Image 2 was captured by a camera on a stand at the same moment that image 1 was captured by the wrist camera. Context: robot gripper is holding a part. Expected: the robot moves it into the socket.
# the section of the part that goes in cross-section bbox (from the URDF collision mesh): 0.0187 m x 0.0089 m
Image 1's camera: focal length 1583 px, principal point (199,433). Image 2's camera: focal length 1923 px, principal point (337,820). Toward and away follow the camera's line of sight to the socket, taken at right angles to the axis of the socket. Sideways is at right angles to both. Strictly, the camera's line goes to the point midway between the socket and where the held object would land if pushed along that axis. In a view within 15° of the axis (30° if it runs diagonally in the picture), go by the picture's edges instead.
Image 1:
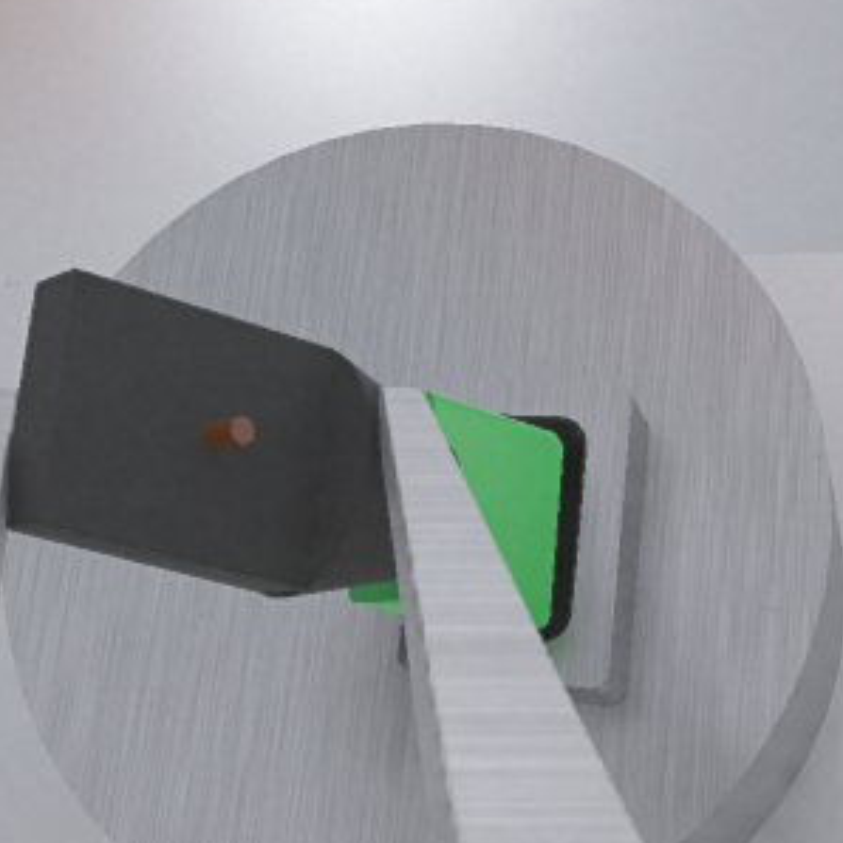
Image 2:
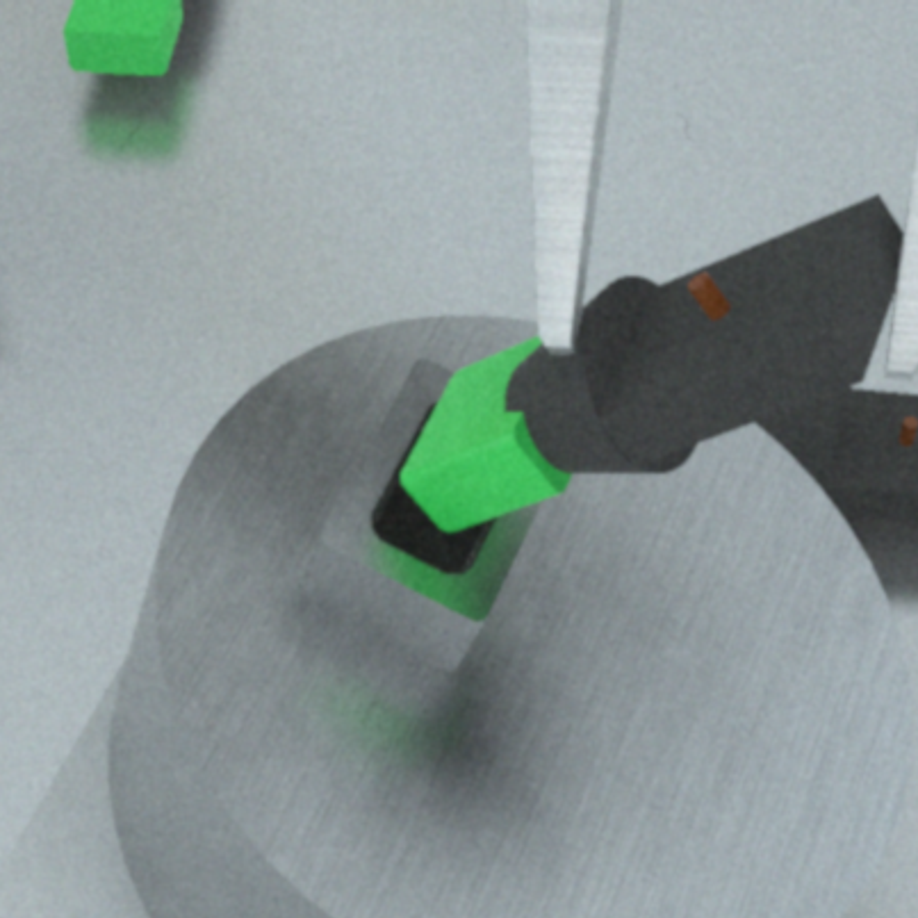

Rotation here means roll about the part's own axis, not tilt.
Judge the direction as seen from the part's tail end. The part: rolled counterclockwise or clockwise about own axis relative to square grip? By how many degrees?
13° clockwise
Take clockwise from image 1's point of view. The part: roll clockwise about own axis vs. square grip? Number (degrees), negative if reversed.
+13
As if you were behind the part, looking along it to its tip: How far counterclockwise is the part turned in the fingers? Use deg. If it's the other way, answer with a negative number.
-13
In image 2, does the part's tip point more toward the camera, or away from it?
Away
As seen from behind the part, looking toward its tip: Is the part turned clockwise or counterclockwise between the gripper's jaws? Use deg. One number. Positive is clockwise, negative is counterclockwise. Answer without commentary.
+13
